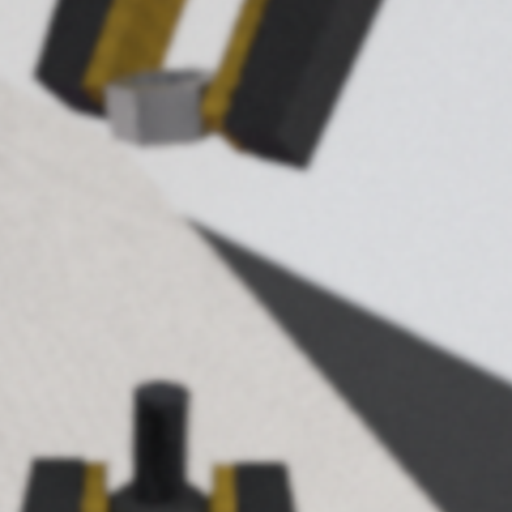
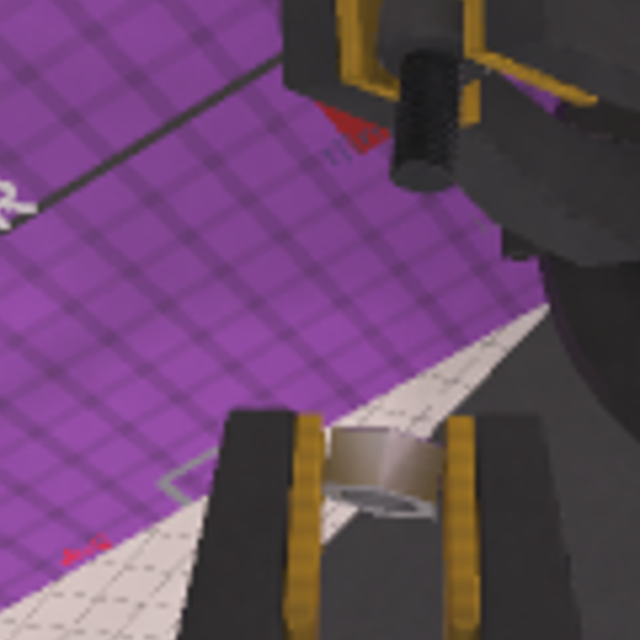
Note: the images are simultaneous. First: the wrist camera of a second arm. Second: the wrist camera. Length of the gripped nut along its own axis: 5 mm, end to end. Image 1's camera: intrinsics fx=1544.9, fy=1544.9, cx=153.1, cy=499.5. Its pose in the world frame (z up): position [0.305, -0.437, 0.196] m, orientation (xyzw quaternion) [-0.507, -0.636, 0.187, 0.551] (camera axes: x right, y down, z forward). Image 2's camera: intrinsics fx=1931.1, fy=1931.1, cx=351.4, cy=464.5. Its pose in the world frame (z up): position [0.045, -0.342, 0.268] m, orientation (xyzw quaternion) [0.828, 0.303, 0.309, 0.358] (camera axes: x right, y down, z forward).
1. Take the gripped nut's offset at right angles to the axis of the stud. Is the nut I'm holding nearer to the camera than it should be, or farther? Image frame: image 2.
It's nearer than it should be.
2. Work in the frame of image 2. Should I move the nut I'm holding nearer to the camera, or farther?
I should move it farther.
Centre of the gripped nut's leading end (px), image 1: [170, 134]
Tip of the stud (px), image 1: [161, 390]
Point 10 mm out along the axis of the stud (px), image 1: [163, 292]
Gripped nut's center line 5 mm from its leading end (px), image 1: [166, 79]
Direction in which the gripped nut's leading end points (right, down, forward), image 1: [0.09, 0.90, 0.43]
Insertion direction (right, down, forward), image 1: [-0.02, 0.90, 0.44]
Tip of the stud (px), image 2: [421, 180]
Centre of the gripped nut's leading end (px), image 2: [390, 443]
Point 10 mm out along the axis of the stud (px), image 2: [410, 285]
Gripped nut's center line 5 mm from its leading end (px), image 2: [378, 500]
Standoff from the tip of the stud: 2.47 cm
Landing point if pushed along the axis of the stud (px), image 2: [417, 174]
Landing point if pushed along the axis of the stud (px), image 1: [164, 385]
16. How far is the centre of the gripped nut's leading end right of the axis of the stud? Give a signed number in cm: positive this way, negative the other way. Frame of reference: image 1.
0.03
